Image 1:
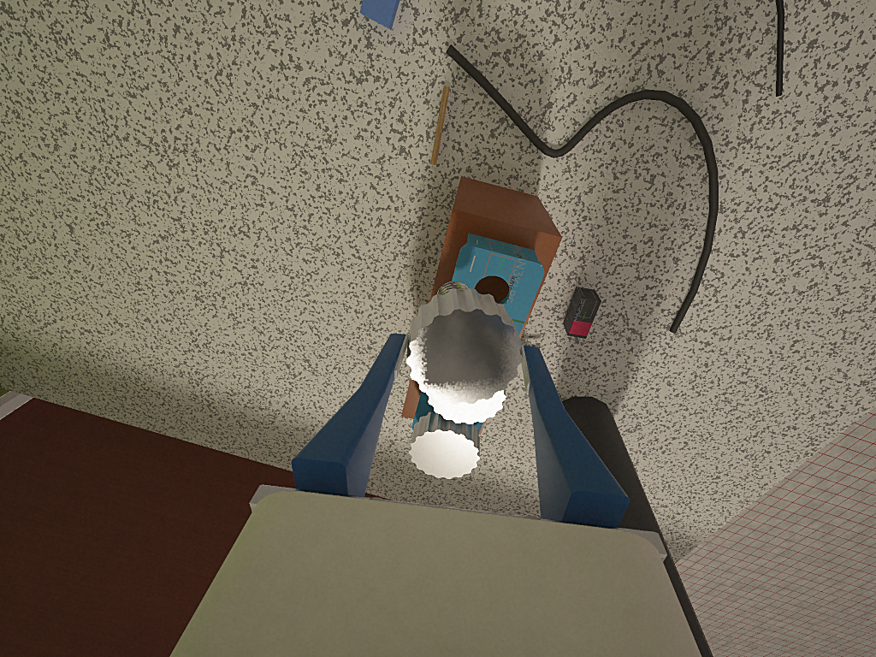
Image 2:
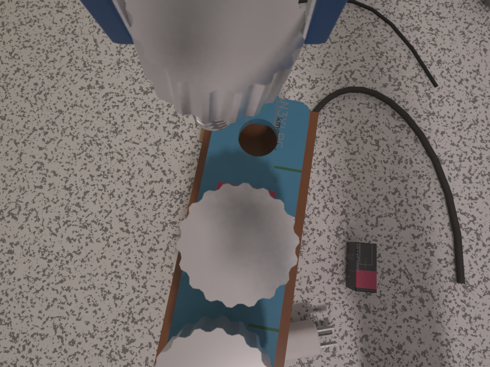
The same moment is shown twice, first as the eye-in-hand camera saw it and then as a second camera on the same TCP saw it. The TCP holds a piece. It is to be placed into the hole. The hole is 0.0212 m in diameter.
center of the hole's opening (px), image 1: (491, 292)
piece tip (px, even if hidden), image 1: (453, 297)
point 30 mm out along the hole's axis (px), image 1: (493, 316)
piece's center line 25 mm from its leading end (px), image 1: (457, 319)
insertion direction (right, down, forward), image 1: [0.10, -0.51, 0.85]
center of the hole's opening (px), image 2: (258, 137)
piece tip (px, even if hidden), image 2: (213, 112)
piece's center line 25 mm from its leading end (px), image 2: (215, 83)
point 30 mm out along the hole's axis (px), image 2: (261, 113)
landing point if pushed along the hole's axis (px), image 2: (217, 128)
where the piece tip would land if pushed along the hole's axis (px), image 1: (456, 281)
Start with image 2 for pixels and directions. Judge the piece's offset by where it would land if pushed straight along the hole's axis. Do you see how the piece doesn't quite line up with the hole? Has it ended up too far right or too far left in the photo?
It's ended up too far left.
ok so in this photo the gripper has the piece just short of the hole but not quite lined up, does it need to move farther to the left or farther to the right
farther to the right
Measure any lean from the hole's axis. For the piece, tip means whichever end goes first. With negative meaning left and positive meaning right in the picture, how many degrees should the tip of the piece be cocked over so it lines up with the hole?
8°
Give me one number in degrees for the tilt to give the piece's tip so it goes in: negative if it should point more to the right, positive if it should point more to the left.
-8°
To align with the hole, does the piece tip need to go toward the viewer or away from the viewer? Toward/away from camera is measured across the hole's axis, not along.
toward
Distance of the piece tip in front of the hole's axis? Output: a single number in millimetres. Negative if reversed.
-6.2
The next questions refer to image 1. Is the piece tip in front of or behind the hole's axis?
in front
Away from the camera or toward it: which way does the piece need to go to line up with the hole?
away
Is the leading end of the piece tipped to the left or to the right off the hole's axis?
left
